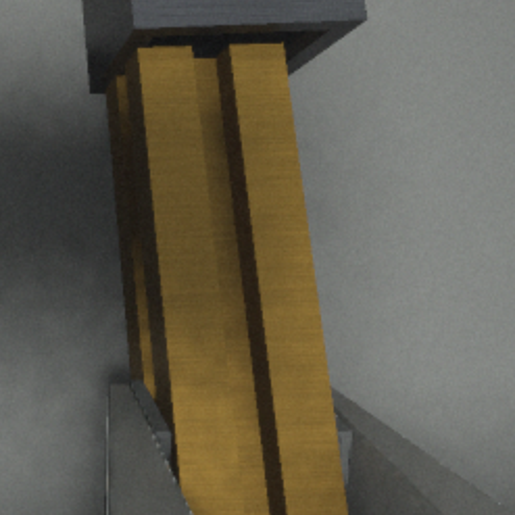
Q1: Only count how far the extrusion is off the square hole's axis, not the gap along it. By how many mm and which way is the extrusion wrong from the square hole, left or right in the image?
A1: 3.6 mm left
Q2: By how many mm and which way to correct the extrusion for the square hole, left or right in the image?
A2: 3.6 mm right
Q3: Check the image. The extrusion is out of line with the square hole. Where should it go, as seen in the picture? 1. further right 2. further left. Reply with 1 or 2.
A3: 1
